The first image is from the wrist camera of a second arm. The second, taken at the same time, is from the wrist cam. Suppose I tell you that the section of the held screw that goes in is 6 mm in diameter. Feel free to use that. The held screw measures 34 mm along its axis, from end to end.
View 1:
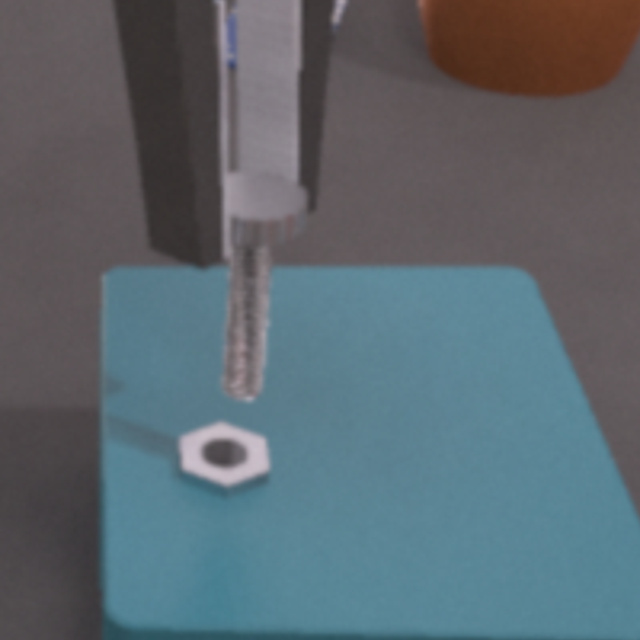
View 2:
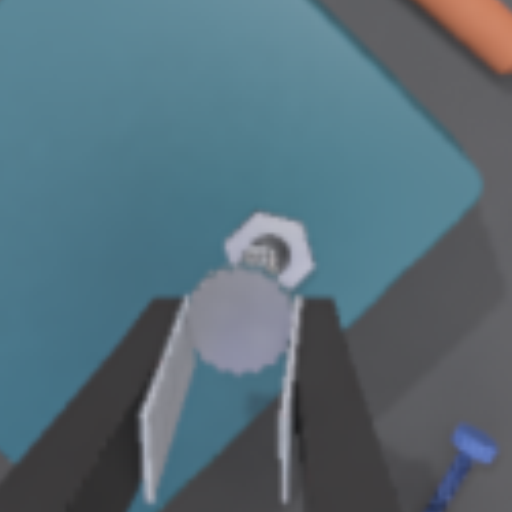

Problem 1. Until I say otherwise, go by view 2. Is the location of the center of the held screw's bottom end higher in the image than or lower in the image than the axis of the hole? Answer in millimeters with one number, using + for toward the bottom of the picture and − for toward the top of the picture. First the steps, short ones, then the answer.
Leading end at [258, 262], hole at [269, 255]
Gap along the axis ≈ 13.1 mm
Pushed straight in, it lands at [263, 244]
Its miss has a component of 11.1 px toward the top of the picture
Scale that way ≈ 5.81 px/mm
Offset = 11.1 / 5.81 = 1.9 mm
=> -1.9

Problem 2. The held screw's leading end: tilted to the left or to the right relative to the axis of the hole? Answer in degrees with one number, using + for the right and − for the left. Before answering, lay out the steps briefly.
Leading end at [258, 262]
30 mm back along its center line: [242, 313]
If it were straight, that would be at [244, 313]
The difference has a component of 2.2 px to the left
At about 7.48 px/mm, that's 2.2 / 7.48 = 0.3 mm
Its back end leans asin(0.3 / 30) = 1° that way, so its leading end points to the right
=> 1

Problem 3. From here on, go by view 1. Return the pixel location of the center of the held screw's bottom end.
[241, 389]

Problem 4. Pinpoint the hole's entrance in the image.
[224, 453]

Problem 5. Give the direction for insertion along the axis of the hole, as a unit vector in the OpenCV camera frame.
[0.05, 0.85, 0.53]

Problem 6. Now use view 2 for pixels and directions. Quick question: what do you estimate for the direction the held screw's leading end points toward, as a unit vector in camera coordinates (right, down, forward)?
[0.00, -0.22, 0.98]

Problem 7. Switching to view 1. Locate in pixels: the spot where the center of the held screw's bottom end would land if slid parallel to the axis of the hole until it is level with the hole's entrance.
[237, 456]
